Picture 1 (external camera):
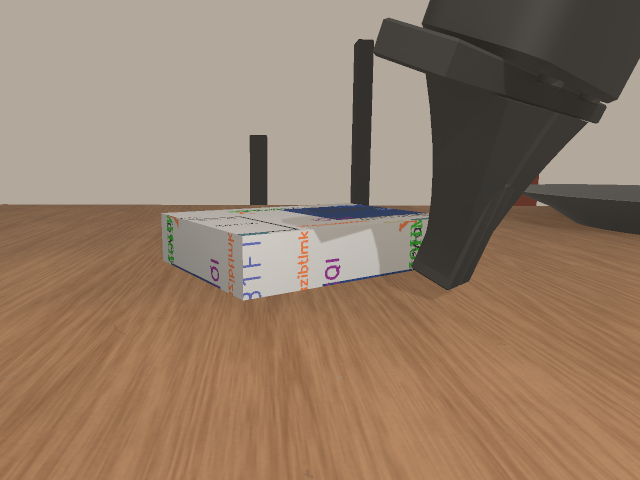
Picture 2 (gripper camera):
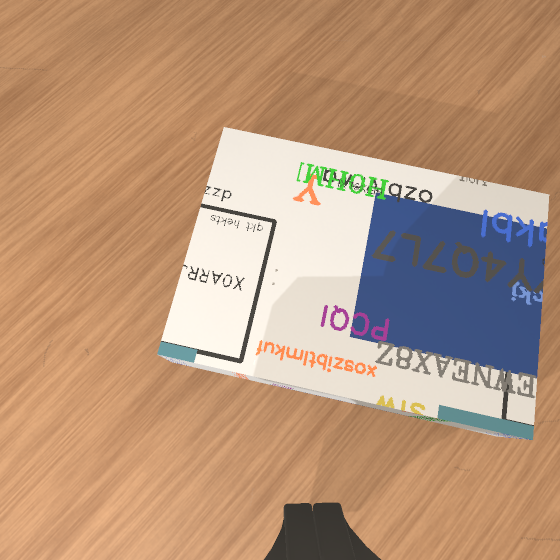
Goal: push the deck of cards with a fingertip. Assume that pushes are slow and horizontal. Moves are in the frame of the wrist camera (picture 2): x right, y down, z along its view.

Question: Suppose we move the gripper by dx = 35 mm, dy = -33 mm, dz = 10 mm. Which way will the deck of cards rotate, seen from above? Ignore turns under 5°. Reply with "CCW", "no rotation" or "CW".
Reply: CCW

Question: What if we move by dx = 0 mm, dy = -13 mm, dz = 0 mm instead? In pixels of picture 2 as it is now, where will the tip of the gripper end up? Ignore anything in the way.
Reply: (312, 471)
